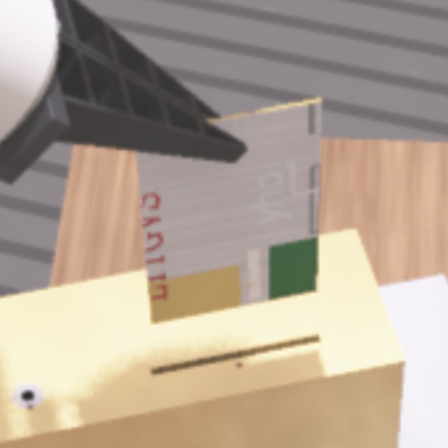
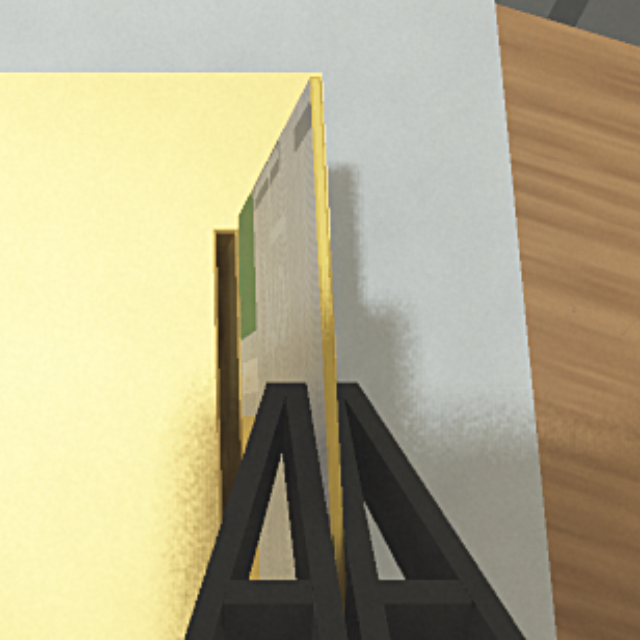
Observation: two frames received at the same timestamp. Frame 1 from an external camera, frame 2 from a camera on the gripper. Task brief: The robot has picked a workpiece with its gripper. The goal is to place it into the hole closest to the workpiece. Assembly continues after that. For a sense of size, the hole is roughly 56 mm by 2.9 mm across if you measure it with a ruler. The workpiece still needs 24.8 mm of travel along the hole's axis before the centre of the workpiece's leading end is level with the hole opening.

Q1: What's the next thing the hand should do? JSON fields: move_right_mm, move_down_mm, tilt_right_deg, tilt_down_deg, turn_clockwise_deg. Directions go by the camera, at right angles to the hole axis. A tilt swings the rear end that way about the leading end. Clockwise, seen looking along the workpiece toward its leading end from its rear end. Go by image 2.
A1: {"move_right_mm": -0.5, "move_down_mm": 0.0, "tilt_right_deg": 0, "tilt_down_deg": 0, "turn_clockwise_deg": 0}
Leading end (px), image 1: (234, 307)
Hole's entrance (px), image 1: (235, 354)
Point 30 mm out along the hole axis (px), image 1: (233, 296)
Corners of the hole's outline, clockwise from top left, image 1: (150, 367), (317, 333), (320, 340), (152, 374)
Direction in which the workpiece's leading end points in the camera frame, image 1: [0.07, 0.65, 0.75]
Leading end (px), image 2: (246, 433)
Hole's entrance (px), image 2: (230, 432)
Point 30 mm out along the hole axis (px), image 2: (245, 434)
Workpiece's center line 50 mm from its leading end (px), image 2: (284, 440)
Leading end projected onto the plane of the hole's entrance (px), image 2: (233, 432)
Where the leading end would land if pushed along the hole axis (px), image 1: (235, 355)

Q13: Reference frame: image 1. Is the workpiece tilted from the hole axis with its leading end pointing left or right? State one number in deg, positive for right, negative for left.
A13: +0.2
